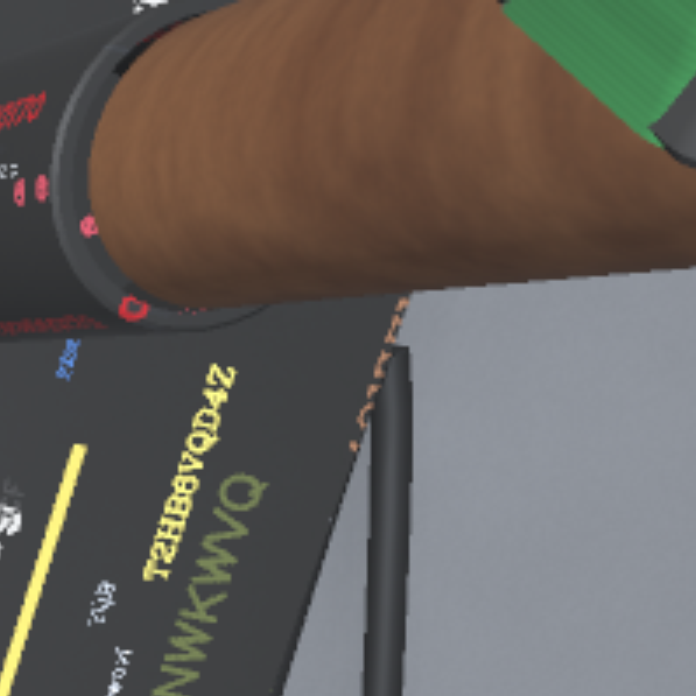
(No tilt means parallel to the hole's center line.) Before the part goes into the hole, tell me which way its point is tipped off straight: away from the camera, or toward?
Away
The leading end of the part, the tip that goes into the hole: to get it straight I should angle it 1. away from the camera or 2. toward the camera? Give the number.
2
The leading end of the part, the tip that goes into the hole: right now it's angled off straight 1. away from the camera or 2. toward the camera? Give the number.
1
